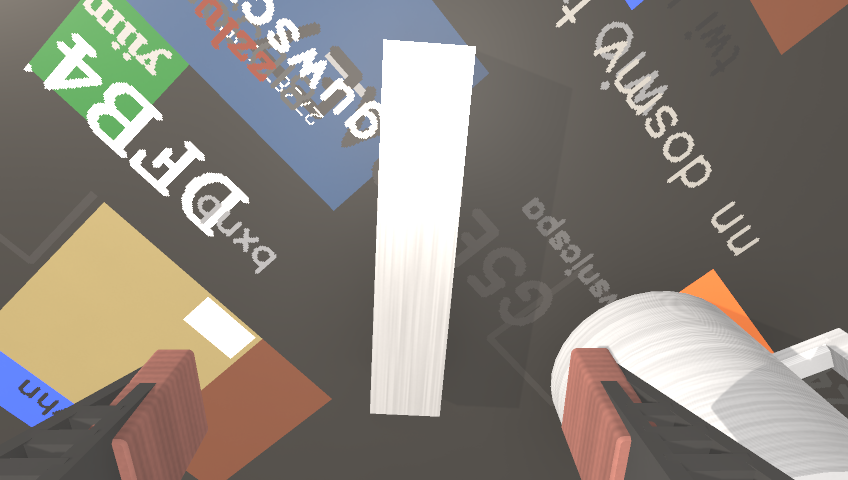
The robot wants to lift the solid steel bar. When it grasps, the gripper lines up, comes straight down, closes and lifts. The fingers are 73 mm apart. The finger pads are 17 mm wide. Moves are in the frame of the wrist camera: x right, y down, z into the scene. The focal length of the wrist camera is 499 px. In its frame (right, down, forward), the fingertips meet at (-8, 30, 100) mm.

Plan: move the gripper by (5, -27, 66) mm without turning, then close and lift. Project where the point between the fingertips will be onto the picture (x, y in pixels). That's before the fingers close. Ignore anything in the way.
(415, 249)

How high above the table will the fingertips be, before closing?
32 mm

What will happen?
The fingers miss it, and close on air.

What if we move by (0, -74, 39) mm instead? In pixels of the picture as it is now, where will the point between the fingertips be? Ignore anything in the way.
(395, 82)
